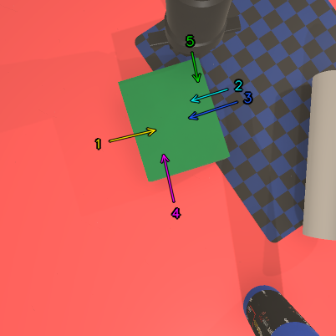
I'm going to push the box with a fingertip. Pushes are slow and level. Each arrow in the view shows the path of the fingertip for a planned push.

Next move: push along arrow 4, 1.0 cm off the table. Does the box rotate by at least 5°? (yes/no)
yes
